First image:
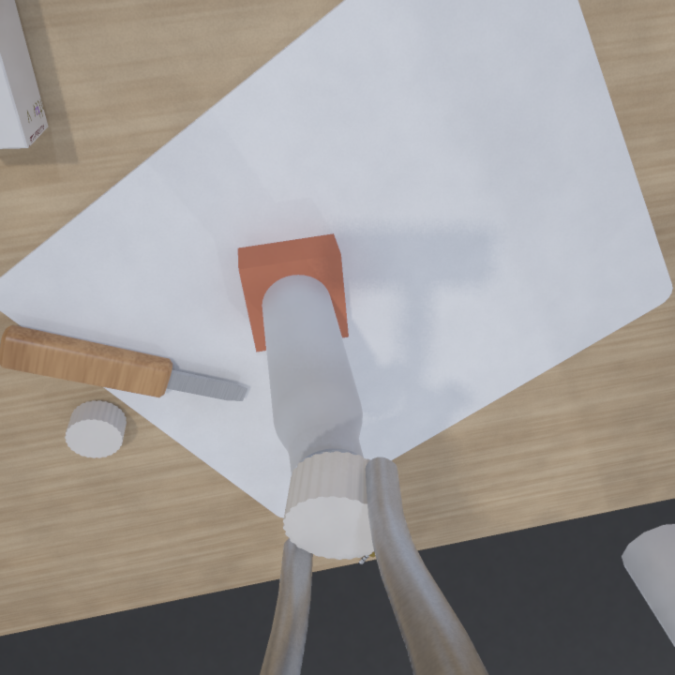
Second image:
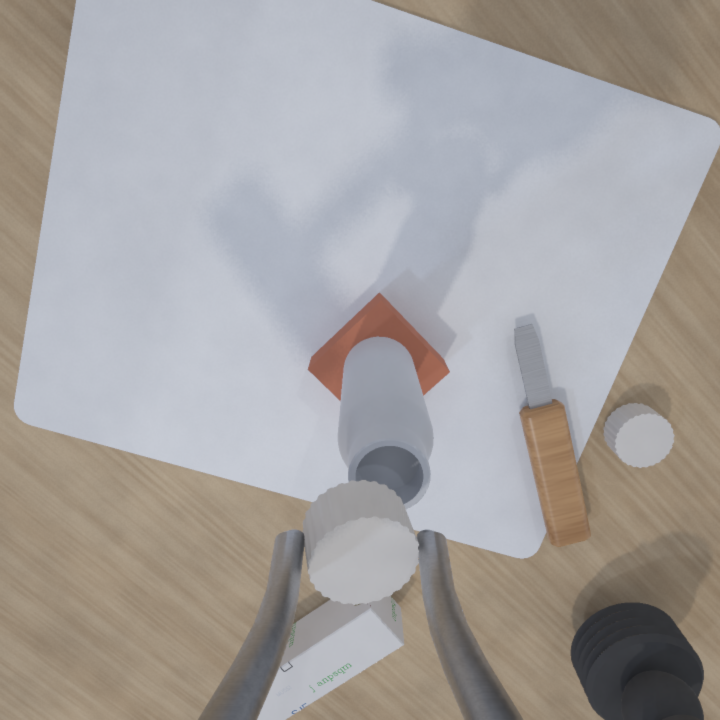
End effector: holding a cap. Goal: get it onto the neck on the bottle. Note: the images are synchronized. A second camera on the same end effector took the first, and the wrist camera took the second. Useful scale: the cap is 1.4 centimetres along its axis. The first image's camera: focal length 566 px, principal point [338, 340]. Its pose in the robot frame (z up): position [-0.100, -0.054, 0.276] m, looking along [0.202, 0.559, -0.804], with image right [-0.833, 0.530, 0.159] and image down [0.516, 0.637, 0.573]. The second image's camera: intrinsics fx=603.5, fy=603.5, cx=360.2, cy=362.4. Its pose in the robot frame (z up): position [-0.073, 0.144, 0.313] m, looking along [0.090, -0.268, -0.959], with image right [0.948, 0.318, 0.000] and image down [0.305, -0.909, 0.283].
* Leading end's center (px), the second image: [354, 523]
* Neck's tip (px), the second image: [389, 477]
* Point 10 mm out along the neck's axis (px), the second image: [391, 494]
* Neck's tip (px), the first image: [329, 476]
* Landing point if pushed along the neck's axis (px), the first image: [332, 449]
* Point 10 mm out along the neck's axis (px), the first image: [334, 501]
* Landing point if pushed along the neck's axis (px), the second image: [355, 497]
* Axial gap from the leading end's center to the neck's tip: 14 mm
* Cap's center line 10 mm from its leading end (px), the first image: [337, 515]
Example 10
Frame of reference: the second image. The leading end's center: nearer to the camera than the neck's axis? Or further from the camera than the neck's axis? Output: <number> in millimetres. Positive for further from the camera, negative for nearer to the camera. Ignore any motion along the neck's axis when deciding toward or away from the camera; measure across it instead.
6
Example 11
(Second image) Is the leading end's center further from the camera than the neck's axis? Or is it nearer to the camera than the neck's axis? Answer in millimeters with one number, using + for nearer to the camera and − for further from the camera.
-6
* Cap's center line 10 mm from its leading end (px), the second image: [361, 549]
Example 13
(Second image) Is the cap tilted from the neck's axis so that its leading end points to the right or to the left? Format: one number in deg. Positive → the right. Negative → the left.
-10
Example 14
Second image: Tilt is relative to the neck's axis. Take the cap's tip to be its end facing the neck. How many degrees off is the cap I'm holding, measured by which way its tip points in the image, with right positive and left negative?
-10°
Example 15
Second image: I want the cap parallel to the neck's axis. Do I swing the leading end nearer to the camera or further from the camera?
Further
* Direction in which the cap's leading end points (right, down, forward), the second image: [-0.17, -0.42, 0.89]
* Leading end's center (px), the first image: [339, 484]
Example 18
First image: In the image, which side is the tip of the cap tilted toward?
Right
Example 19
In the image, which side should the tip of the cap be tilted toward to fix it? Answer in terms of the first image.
Left
